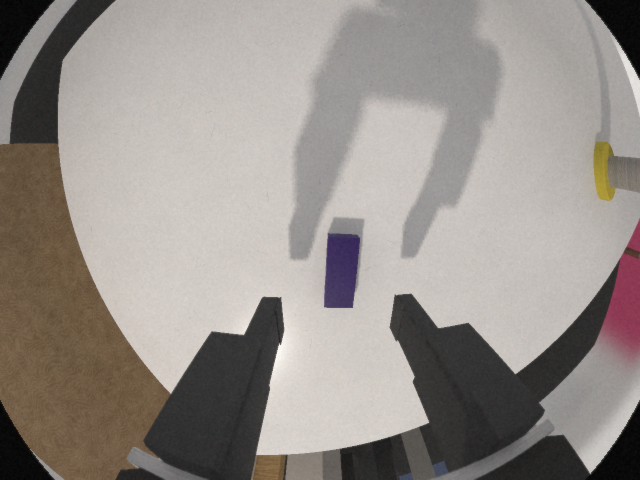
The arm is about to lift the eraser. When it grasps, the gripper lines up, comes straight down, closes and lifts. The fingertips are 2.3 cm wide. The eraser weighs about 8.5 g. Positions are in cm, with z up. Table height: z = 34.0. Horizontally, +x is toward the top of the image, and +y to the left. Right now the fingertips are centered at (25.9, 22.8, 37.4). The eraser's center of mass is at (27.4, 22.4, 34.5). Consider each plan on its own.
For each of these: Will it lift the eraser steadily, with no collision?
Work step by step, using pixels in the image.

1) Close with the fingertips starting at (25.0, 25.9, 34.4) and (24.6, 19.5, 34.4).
Open fingertips: (290, 301) and (378, 305)
Their height above the table: 0.4 cm
Way in: clear.
The fingers overlap it by 0.7 cm from their tips.
Width at the pads: 1.9 cm
Once gripped, the pads press on it head-on.
Weight: about 8.5 g
Center of mass: (340, 271), 2.1 cm horizontally from the middle of where it's gripped
The pads can hold that.
Answer: Yes.

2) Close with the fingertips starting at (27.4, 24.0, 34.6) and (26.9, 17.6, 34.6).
Open fingertips: (317, 271) and (408, 277)
Their height above the table: 0.6 cm
Way in: clear.
The fingers overlap it by 0.5 cm from their tips.
Width at the pads: 1.9 cm
Once gripped, the pads press on it head-on.
Weight: about 8.5 g
Center of mass: (340, 271), 0.1 cm horizontally from the middle of where it's gripped
The pads can hold that.
Answer: Yes.

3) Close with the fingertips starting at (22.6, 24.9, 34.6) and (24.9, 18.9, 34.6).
Open fingertips: (305, 329) and (387, 302)
Their height above the table: 0.6 cm
Way in: clear.
The fingers overlap it by 0.5 cm from their tips.
They meet a corner or a slope.
That's too steep for friction to hold.
Answer: No.

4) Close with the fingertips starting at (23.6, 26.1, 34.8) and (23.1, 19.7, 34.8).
Open fingertips: (289, 320) and (375, 325)
Their height above the table: 0.8 cm
Way in: clear.
Between the pads: nothing. They close 0.4 cm to the side of it.
Answer: No.

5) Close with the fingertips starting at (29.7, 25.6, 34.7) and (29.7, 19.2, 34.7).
Open fingertips: (291, 238) and (390, 237)
Their height above the table: 0.7 cm
Way in: clear.
The fingers overlap it by 0.4 cm from their tips.
Width at the pads: 2.0 cm
Once gripped, the pads press on it head-on.
Weight: about 8.5 g
Center of mass: (340, 271), 2.0 cm horizontally from the middle of where it's gripped
The pads can hold that.
Answer: Yes.

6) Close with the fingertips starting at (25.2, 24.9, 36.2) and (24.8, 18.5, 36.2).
Open fingertips: (302, 312) and (399, 314)
Their height above the table: 2.2 cm
Way in: clear.
Between the pads: nothing. They close 1.1 cm short of it.
Answer: No.

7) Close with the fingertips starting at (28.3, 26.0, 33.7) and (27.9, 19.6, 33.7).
Open fingertips: (288, 255) and (379, 260)
Their height above the table: -0.3 cm
Way in: a finger hits the table at (378, 276).
Answer: No.

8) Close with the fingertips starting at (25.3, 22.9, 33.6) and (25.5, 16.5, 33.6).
Open fingertips: (333, 292) and (414, 288)
Their height above the table: -0.4 cm
Way in: a finger hits the eraser at (333, 288).
Answer: No.
